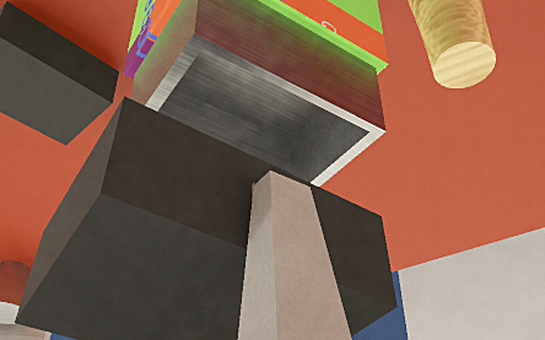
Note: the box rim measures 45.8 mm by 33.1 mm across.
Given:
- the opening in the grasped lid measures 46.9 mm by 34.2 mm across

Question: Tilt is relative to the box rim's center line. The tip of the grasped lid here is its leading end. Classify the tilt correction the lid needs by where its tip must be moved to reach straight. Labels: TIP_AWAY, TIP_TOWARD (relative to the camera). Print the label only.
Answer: TIP_TOWARD
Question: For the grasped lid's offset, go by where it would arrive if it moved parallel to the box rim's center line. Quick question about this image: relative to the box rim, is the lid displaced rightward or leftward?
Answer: It's displaced leftward.
